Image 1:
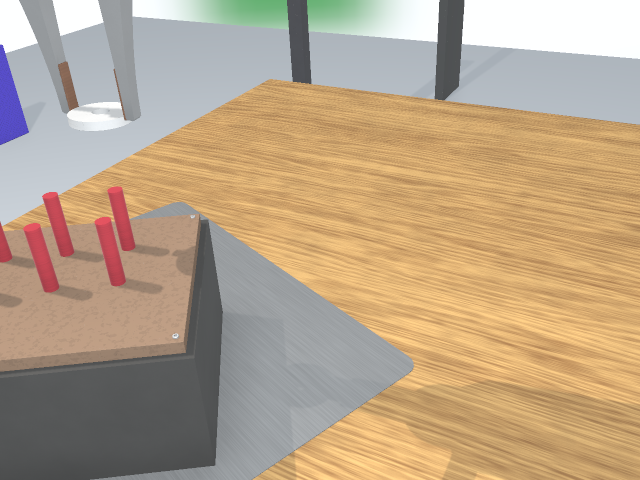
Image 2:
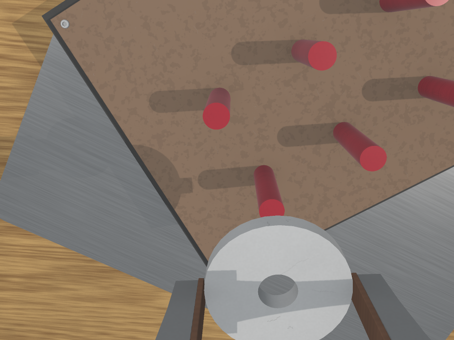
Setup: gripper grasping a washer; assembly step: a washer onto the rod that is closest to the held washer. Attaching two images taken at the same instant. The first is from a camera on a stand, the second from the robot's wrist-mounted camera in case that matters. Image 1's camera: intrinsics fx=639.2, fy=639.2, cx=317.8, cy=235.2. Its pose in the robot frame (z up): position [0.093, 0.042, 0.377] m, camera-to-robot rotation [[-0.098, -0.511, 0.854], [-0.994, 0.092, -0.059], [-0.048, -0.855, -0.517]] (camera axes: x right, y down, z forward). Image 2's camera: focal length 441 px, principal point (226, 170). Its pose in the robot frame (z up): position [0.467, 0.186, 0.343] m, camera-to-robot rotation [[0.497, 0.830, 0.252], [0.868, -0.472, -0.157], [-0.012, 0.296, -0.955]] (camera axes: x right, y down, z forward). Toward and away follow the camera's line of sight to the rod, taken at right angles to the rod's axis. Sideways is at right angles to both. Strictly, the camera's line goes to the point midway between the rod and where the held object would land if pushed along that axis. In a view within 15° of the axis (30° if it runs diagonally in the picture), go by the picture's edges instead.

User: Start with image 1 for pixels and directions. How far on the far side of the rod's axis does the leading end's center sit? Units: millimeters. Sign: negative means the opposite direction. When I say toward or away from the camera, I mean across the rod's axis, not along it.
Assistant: -2.1
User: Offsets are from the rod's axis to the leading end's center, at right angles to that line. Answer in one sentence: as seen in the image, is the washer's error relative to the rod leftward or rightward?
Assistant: Its error is rightward.
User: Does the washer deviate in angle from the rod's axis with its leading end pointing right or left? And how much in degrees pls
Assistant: Left, 2.6°
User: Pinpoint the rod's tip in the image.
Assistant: (114, 189)
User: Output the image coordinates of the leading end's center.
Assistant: (102, 120)
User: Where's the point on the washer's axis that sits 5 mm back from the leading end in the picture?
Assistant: (100, 113)
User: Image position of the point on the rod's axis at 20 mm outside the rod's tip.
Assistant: (109, 165)
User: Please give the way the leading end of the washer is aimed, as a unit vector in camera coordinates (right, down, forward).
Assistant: [0.01, 0.87, 0.49]
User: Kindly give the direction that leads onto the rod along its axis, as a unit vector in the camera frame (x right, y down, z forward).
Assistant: [0.05, 0.85, 0.52]
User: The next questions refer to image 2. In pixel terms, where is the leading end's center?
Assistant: (276, 279)
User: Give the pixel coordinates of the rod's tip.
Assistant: (271, 211)
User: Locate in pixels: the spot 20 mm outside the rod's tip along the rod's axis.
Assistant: (276, 230)
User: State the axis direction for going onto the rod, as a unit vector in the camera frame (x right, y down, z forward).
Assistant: [0.01, -0.30, 0.95]
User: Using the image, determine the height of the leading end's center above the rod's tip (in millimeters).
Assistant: 55.5 mm
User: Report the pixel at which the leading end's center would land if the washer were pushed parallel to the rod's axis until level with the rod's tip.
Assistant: (264, 211)
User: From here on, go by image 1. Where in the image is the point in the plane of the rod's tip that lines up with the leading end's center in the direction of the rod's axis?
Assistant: (118, 190)
